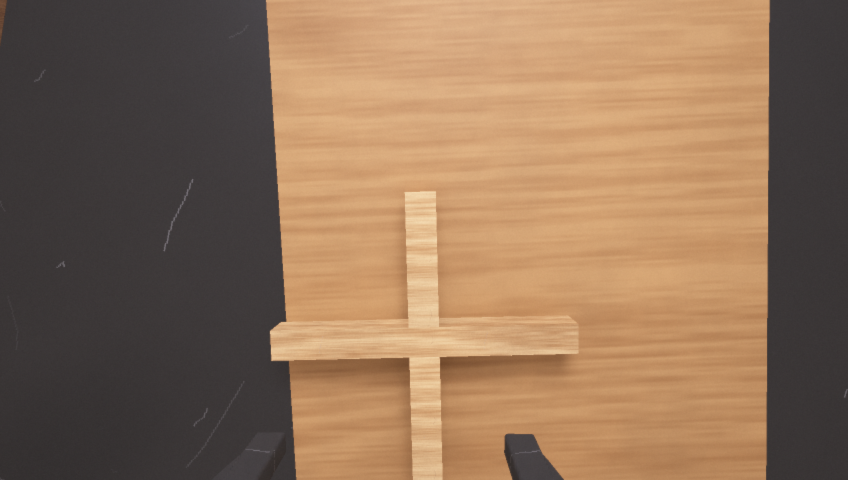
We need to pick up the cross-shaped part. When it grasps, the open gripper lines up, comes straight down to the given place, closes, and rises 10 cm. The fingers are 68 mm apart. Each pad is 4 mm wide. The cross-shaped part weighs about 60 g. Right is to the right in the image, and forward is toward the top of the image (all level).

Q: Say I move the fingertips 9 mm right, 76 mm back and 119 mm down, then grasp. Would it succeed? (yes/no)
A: yes

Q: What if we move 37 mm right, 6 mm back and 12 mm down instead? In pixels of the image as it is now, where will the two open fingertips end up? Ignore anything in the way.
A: [405, 443] and [608, 444]

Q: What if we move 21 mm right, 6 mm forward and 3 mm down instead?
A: [354, 419] and [569, 420]

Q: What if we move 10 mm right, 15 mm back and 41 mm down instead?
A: [340, 430] and [513, 431]
